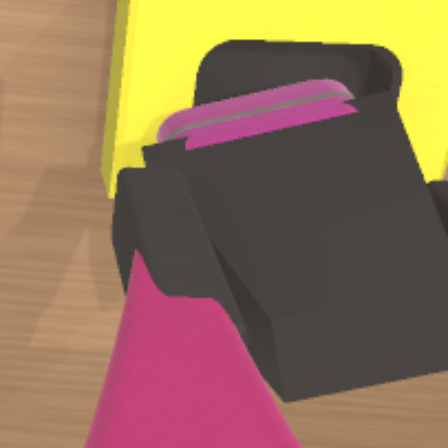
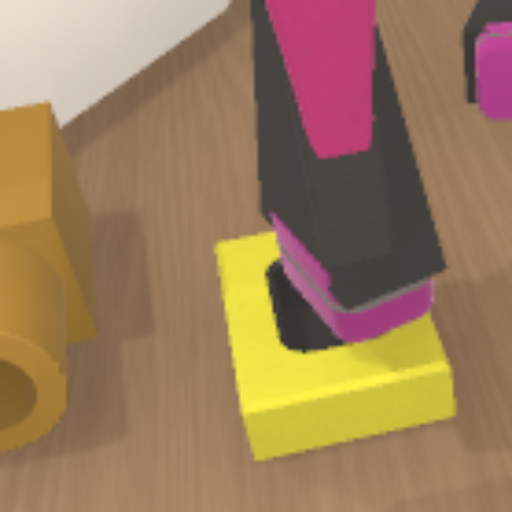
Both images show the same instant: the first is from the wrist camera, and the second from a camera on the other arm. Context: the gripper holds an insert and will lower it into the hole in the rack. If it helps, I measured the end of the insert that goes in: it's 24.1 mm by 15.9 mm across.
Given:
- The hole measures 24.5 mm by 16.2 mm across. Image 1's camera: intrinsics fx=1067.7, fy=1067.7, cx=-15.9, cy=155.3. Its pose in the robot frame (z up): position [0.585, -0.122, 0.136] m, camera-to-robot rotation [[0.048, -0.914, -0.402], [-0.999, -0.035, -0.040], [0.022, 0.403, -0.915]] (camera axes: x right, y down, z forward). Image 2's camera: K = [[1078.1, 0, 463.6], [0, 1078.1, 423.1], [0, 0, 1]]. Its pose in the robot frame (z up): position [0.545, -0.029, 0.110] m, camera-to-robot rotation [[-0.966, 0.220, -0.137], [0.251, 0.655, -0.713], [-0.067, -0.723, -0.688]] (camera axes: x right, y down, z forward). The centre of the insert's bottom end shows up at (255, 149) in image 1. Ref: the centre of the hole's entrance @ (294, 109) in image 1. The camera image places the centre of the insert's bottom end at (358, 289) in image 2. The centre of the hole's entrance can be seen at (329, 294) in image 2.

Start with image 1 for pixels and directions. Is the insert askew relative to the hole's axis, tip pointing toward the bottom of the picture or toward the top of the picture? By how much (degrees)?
0 deg

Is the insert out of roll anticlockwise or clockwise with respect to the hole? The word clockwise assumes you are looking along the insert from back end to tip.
anticlockwise

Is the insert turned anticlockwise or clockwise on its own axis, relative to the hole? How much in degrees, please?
anticlockwise, 17 deg

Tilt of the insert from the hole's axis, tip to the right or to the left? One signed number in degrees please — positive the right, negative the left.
1

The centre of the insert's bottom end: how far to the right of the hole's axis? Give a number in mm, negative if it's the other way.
-5.5

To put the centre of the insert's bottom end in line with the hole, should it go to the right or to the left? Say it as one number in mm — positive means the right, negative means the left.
5.5

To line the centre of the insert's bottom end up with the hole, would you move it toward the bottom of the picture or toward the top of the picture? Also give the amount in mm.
up, 3.9 mm

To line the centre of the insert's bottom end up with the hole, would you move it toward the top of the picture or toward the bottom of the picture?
up

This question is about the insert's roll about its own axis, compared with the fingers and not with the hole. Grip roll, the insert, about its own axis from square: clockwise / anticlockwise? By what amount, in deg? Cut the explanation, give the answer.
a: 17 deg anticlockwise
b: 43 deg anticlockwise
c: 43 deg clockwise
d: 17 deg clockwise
a
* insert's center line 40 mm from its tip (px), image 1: (359, 322)
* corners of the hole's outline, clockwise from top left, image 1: (207, 44), (401, 52), (376, 170), (191, 163)
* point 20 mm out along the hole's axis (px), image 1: (346, 174)
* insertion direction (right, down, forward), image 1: [-0.02, -0.40, 0.91]
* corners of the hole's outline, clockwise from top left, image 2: (268, 262), (365, 242), (395, 330), (288, 353)
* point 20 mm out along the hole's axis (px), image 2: (307, 182)
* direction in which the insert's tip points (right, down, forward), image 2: [0.06, 0.71, 0.70]
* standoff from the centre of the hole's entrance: 3.8 mm
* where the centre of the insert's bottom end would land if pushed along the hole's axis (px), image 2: (361, 309)
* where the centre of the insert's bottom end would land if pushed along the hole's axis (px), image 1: (248, 137)
